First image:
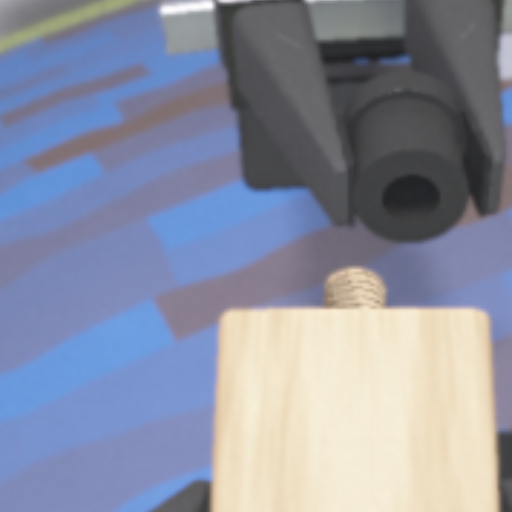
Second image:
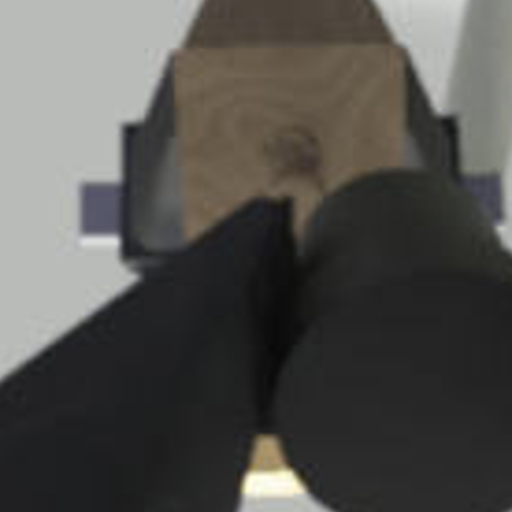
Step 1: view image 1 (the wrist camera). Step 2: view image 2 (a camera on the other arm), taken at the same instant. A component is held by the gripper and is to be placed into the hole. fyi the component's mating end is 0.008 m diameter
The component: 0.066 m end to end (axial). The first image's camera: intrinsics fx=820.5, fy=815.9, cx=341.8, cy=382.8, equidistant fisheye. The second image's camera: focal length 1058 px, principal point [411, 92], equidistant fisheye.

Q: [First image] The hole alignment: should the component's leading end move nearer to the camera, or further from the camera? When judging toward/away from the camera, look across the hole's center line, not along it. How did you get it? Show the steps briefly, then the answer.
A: Tip at [354, 288], hole at [411, 198]
Gap along the axis ≈ 27.4 mm
Pushed straight in, it lands at [352, 170]
Its miss has a component of 31.5 px nearer to the camera
Scale that way ≈ 5.24 px/mm
Offset = 31.5 / 5.24 = 6.0 mm
So: further
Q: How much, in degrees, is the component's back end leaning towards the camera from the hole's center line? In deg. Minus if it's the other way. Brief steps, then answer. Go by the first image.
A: If it were straight, the component would be seen about 42° from end-on
It's seen about 48° from end-on
Its back end leans 48 - 42 = 6° further from the camera, so its tip points nearer to the camera
So: -6
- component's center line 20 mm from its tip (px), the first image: [355, 419]
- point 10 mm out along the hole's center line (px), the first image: [415, 237]
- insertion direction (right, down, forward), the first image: [0.00, -0.75, 0.66]
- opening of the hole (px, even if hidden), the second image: [398, 267]
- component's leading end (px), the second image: [293, 211]
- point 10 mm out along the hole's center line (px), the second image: [387, 223]
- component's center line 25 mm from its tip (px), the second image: [290, 123]
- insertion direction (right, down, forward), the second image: [0.11, 0.26, -0.96]
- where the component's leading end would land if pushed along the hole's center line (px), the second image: [295, 324]
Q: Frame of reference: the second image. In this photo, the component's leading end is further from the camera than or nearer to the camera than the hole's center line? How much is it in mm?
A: further, 4.5 mm
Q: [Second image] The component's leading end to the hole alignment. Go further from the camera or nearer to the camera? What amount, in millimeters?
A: nearer, 4.5 mm
